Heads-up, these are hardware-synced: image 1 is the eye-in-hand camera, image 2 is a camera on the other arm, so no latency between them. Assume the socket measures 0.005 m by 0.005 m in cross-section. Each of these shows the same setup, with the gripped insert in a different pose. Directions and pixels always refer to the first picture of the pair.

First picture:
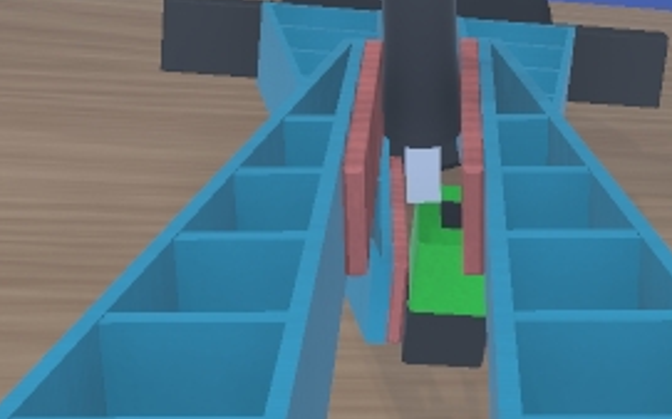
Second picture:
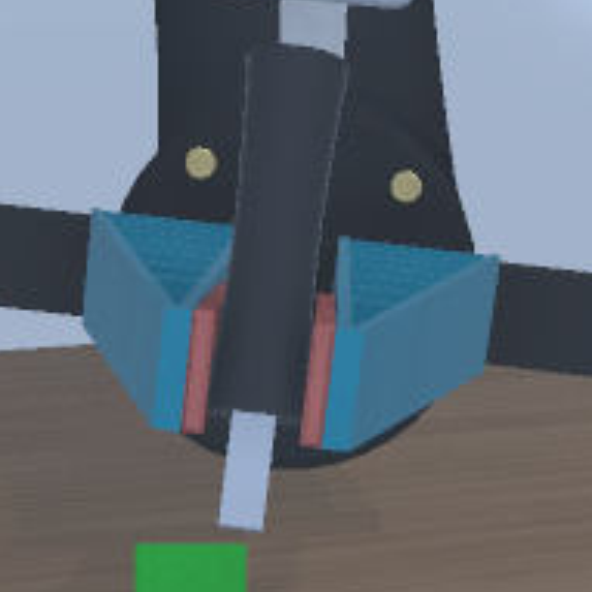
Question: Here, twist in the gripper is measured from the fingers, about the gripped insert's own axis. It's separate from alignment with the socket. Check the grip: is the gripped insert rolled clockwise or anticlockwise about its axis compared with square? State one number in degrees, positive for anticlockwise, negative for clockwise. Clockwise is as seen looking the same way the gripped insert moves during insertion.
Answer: +1
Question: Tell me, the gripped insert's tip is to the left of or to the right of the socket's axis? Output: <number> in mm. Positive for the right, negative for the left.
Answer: -5
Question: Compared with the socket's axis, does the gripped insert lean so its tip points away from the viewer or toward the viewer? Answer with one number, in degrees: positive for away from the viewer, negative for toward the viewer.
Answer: +1

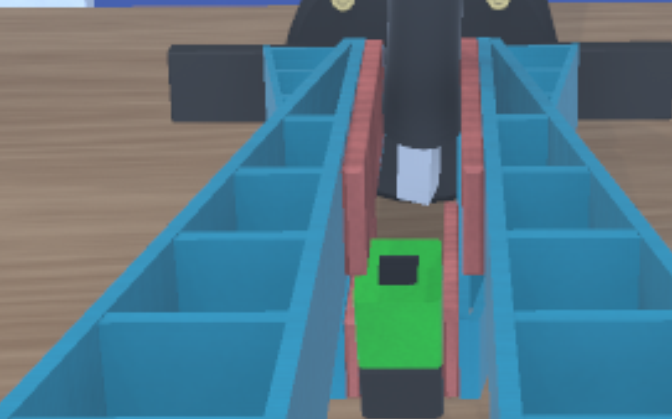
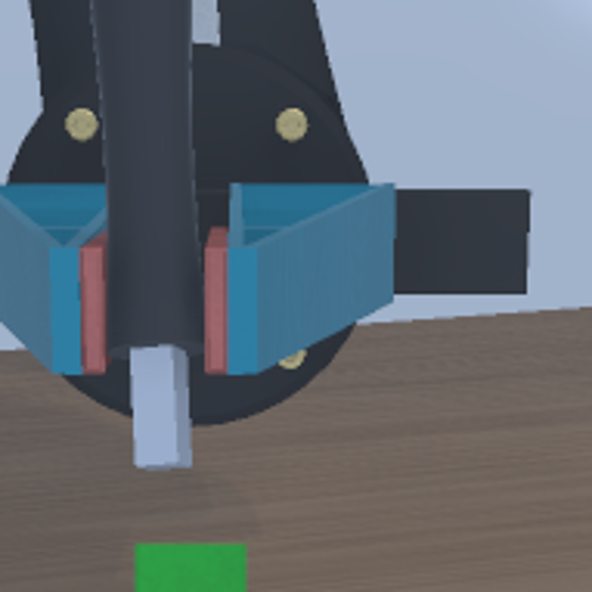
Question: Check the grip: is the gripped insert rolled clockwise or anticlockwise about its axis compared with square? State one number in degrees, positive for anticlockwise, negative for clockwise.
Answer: -17
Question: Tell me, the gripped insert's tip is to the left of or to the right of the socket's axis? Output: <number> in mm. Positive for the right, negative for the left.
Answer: +3
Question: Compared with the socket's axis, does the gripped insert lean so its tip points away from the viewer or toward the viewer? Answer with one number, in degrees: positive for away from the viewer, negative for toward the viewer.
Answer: 0

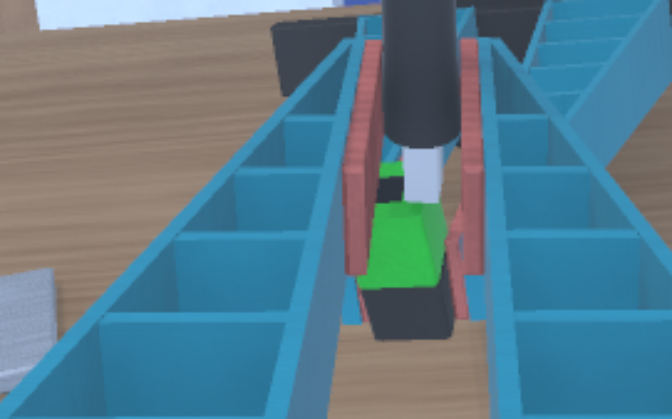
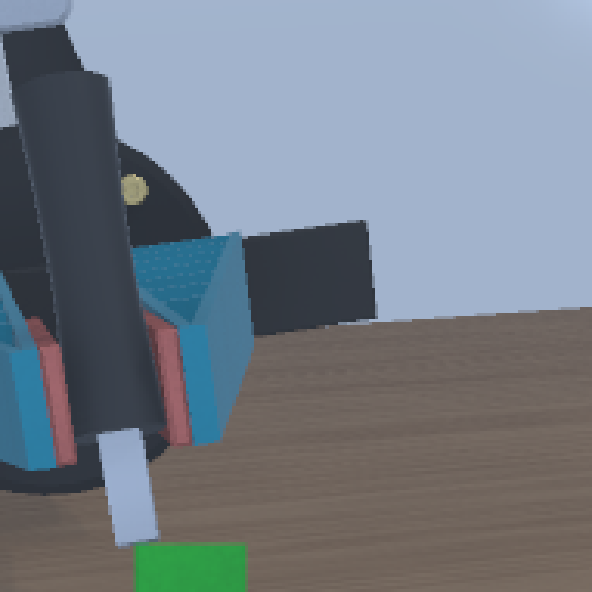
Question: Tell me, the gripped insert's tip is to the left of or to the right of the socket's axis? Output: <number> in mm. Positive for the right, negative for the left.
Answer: +5
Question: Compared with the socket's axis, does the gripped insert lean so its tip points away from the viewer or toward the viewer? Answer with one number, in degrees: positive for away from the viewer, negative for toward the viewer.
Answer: +4

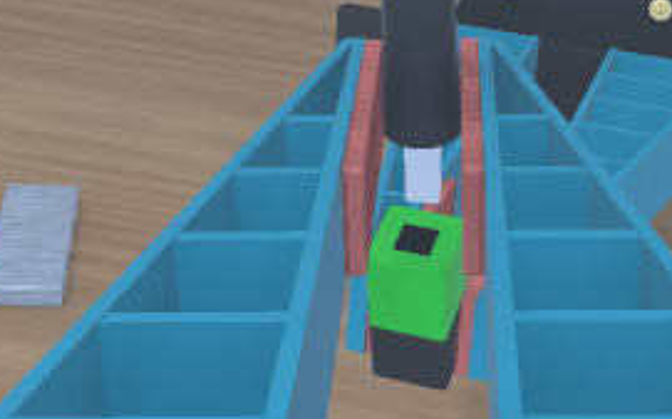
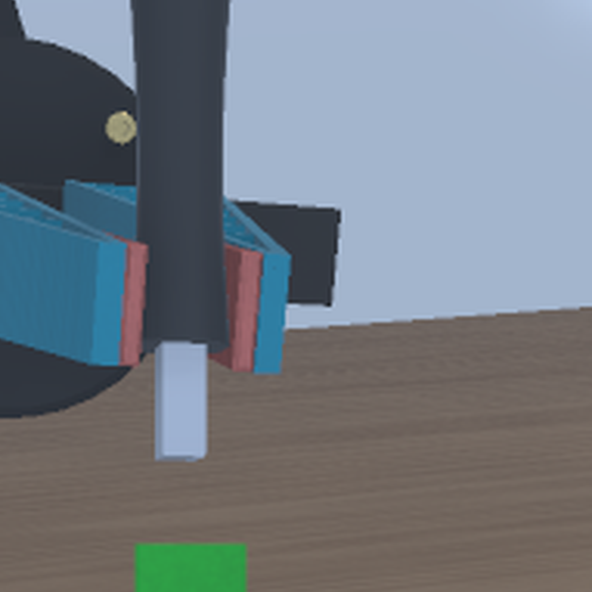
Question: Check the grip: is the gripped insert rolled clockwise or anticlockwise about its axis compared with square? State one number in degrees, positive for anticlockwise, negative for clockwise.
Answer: -2
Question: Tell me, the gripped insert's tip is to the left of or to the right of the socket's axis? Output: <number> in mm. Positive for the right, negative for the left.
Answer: +1
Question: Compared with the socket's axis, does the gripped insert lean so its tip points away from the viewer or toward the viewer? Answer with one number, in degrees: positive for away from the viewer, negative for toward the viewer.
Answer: 0
